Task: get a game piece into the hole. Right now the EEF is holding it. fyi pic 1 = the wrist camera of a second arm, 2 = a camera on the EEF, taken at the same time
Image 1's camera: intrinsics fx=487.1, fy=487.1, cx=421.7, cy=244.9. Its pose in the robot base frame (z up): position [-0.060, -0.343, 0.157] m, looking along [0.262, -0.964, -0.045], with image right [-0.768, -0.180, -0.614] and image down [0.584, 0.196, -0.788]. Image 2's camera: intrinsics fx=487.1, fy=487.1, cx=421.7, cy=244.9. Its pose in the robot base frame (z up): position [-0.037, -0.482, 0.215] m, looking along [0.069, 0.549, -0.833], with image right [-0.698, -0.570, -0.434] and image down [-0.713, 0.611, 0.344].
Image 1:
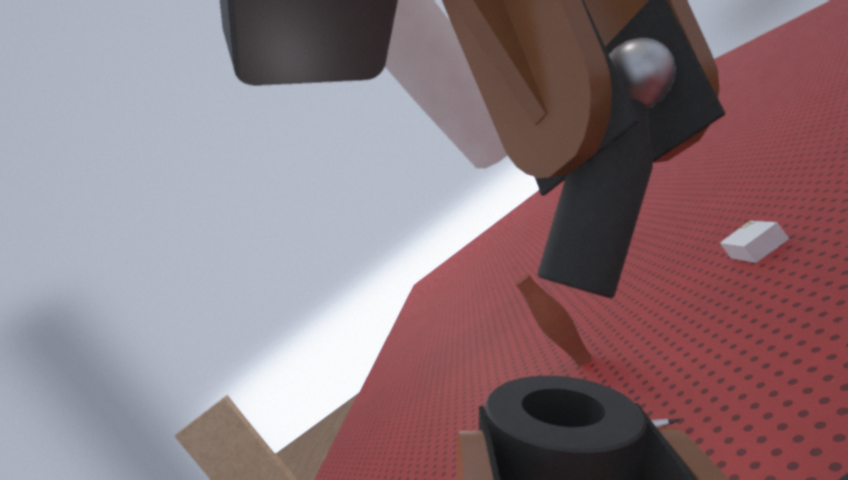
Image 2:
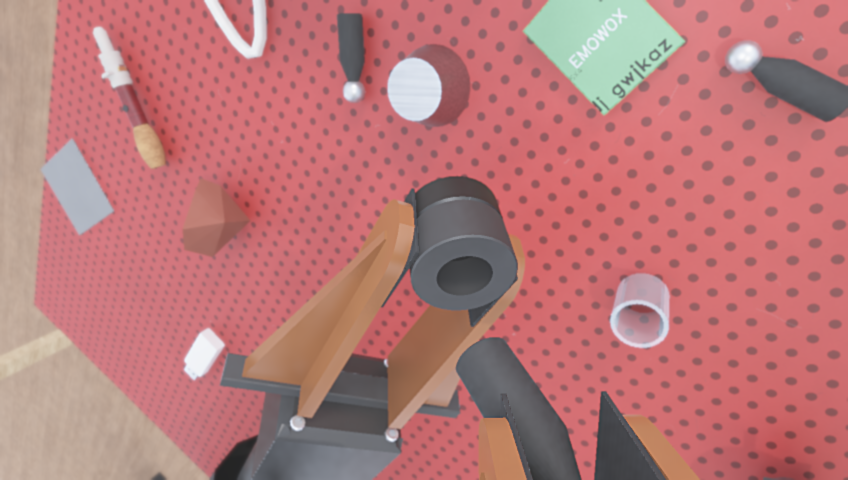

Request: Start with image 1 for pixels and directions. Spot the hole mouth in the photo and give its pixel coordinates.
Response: (562, 406)
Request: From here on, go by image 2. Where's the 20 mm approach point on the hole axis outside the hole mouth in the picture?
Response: (480, 347)
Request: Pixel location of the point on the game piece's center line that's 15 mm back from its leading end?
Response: (520, 417)
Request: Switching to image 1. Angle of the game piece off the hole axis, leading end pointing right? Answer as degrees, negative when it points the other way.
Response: -14.4
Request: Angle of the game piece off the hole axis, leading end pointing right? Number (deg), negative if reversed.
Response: -14.4
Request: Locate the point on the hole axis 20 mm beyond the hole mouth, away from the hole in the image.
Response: (565, 289)
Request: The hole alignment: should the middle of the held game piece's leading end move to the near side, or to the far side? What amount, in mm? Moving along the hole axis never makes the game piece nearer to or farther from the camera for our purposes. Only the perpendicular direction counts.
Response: 1.5 mm to the far side
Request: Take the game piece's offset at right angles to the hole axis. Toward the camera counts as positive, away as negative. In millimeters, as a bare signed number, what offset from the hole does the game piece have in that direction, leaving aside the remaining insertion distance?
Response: 1.5
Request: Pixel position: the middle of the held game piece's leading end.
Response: (573, 288)
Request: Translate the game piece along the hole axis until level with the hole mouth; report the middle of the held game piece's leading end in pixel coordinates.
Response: (570, 411)
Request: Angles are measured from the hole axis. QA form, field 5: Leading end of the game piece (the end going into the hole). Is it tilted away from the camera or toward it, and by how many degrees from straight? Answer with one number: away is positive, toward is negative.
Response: -13.1°
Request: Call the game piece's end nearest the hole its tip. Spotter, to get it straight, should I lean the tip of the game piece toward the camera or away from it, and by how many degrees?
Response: Away from the camera, 13.1°
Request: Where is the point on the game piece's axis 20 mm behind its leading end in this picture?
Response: (610, 164)
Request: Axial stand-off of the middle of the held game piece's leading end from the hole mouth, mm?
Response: 20.6 mm
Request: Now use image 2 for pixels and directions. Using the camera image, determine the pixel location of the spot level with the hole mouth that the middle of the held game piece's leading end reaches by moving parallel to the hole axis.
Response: (464, 282)
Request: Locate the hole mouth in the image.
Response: (464, 276)
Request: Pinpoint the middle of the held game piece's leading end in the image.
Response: (480, 355)
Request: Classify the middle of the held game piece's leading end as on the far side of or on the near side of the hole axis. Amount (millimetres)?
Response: 1.9 mm to the far side
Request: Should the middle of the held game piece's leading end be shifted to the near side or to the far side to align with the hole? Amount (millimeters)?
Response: 1.9 mm to the near side
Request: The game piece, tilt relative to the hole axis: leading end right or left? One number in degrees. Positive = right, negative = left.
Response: -19.0
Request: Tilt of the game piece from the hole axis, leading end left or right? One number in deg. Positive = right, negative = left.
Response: -19.0
